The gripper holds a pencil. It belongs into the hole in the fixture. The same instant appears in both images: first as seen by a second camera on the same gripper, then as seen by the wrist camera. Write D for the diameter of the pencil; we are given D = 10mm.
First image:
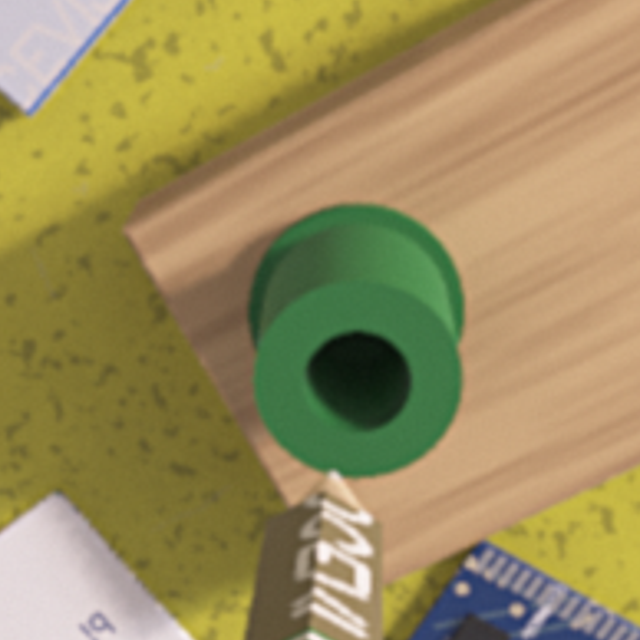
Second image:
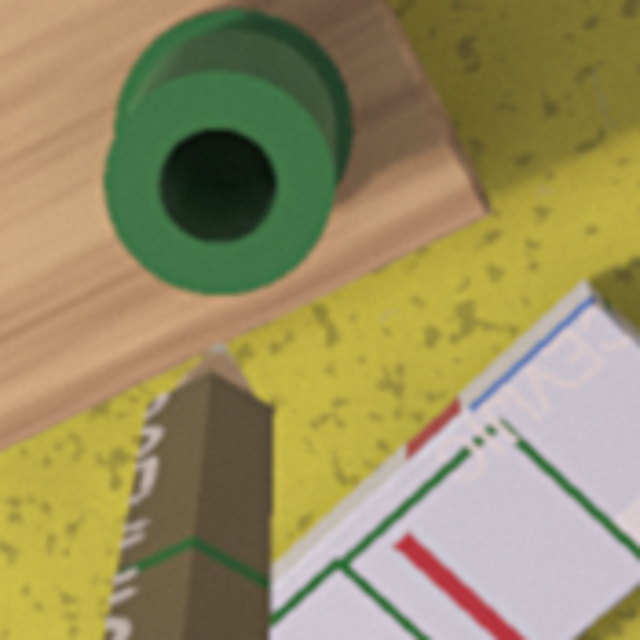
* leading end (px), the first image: [331, 477]
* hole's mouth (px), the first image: [357, 382]
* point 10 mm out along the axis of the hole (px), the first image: [358, 414]
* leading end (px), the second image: [219, 349]
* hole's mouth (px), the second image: [217, 186]
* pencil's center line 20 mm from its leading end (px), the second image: [208, 458]
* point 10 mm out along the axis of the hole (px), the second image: [210, 212]
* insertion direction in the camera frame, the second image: [0.14, -0.26, 0.95]
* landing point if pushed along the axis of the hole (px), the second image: [243, 226]
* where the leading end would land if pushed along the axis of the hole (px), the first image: [334, 346]
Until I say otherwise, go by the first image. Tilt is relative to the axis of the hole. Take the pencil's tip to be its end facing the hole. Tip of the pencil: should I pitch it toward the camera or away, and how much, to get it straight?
Toward, 3°
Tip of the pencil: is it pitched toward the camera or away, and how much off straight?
Away, 3°
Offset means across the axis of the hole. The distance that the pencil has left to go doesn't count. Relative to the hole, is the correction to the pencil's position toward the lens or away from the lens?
Away from the lens
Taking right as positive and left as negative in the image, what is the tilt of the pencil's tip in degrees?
2°
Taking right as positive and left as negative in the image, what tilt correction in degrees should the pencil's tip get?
-2°
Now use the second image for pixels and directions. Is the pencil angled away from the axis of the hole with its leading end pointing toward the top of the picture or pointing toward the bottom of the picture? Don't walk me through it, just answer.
up
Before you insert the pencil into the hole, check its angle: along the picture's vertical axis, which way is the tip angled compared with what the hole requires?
Up
